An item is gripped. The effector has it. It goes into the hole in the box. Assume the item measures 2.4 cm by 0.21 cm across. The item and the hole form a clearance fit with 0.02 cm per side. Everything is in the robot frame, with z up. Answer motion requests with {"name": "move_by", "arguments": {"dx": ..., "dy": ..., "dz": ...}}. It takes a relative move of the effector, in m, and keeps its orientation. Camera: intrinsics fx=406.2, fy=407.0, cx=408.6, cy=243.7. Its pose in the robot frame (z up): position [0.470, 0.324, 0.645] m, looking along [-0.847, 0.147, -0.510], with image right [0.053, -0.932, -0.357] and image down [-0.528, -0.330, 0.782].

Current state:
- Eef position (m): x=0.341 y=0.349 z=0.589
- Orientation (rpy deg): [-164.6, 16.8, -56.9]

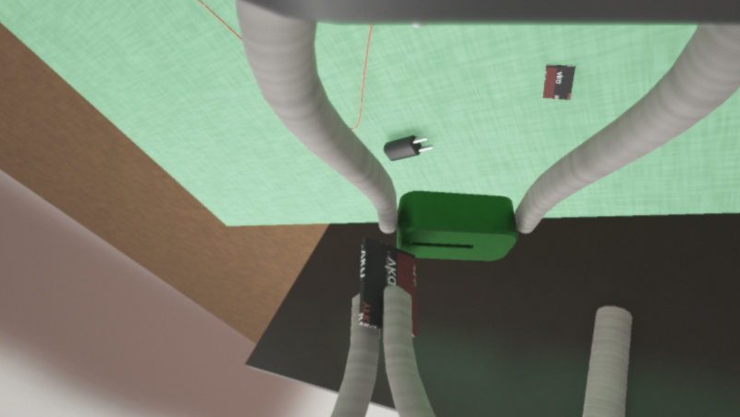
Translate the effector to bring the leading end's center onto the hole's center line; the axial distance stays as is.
{"name": "move_by", "arguments": {"dx": -0.001, "dy": -0.019, "dz": -0.008}}
